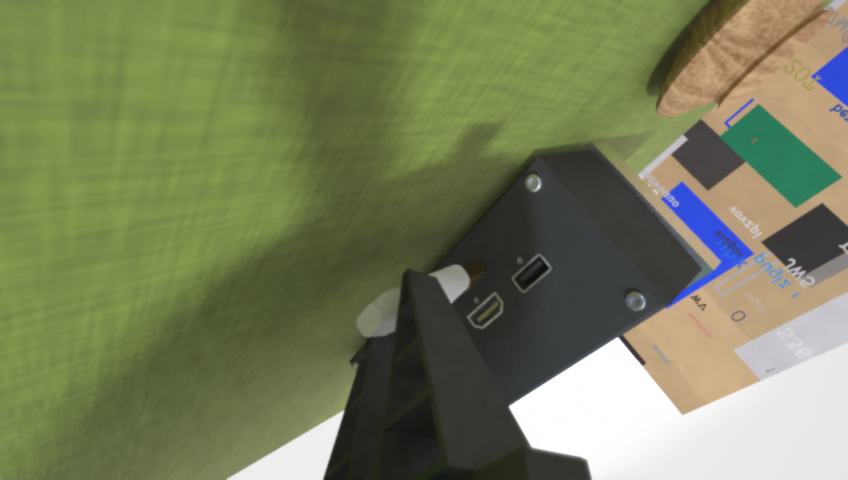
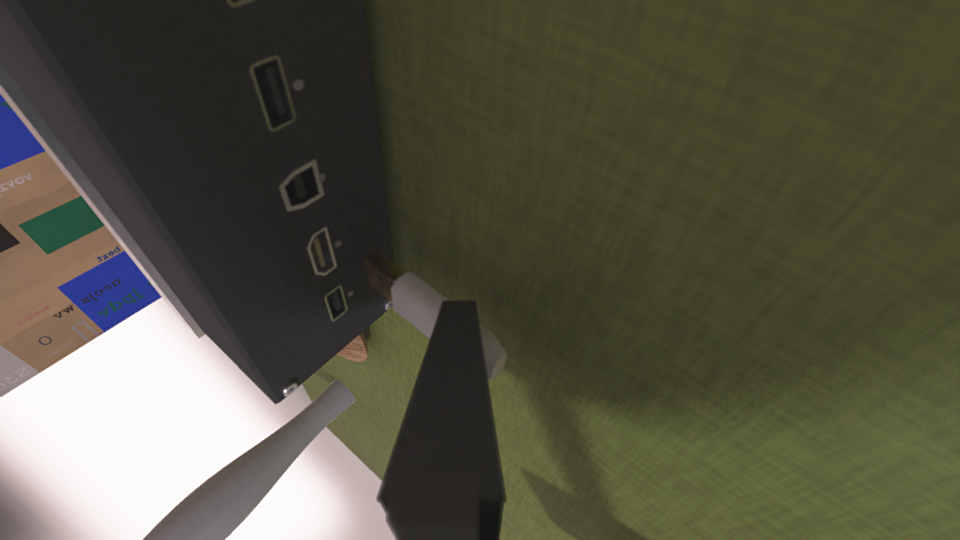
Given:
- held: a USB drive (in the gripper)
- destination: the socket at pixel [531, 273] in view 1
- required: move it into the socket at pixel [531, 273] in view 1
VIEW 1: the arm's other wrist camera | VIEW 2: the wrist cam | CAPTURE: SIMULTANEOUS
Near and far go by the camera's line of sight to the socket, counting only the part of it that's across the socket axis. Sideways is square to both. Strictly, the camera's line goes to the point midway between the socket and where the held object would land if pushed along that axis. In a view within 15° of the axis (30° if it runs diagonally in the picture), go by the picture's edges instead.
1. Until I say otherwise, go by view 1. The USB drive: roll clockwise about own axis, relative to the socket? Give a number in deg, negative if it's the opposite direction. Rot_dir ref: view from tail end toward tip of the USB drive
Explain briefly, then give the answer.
Across its tip, its midline runs from (470, 269) to (479, 280)
Matched to the socket, that would run from (470, 269) to (479, 280)
So it's rolled about 0°
So: 0
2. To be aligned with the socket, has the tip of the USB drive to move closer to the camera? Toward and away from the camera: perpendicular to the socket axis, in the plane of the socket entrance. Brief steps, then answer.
View 1: tip at (474, 274), socket at (531, 273)
View 2: tip at (372, 267), socket at (336, 303)
Let g be the gap along the axis, d the offset away from view 1's camera, and s the offset downward in view 1
s ≈ -6.9 mm
In view 1 it looks 15.8 mm out along the axis: 0.53 g + 0.85 d + 0.04 s = 15.8
In view 2 it looks 0.6 mm out along the axis: 0.85 g - 0.43 d - 0.29 s = 0.6
Solving: g = 6.0 mm, d = 15.2 mm
So: yes
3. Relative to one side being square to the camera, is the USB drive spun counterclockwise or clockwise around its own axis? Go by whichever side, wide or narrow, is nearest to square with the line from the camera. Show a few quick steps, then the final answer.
Across its tip, its midline runs from (470, 269) to (479, 280)
Square to the camera, that would run from (472, 268) to (477, 281)
So it's rolled about 17° counterclockwise
So: counterclockwise
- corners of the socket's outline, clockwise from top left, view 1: (513, 278), (539, 255), (550, 268), (523, 291)
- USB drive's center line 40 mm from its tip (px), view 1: (387, 312)
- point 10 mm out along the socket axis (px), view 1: (514, 281)
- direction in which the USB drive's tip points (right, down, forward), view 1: [0.64, -0.19, 0.75]
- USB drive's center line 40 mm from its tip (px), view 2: (479, 351)
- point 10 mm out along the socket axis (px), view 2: (359, 322)
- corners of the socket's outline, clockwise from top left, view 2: (325, 296), (339, 286), (346, 310), (333, 320)
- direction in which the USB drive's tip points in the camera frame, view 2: [-0.77, -0.54, 0.35]
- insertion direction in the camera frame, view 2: [-0.77, -0.53, 0.35]
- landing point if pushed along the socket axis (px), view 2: (357, 256)
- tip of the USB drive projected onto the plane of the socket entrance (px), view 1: (485, 270)
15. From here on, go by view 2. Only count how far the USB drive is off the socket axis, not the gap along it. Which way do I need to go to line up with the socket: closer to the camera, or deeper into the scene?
Deeper into the scene.
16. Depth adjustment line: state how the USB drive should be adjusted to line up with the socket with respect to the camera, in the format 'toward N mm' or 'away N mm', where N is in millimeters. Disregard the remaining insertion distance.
away 7.9 mm
